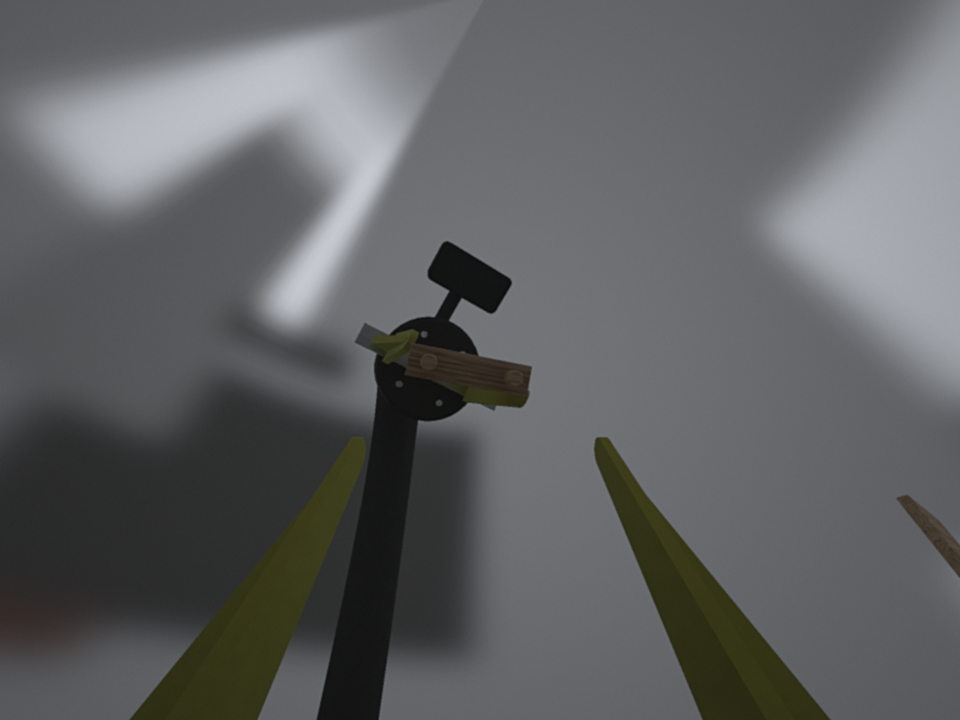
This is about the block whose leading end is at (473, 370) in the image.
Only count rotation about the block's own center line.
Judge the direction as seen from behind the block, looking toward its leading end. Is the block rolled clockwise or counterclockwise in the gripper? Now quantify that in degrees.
16° clockwise
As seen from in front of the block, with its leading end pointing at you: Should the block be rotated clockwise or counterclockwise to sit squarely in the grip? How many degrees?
16° clockwise
